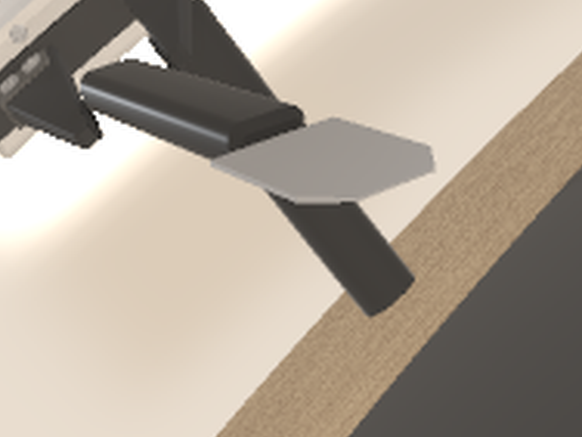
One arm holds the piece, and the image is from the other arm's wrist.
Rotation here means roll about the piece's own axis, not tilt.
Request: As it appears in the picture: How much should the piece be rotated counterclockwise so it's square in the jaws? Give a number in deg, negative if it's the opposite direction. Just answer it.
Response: +29

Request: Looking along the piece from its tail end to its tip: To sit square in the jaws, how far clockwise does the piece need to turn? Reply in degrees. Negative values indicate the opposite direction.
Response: +29

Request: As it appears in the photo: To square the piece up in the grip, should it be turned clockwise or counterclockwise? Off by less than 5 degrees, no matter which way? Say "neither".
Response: counterclockwise

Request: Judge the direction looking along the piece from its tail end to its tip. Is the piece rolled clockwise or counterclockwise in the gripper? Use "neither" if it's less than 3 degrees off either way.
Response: counterclockwise
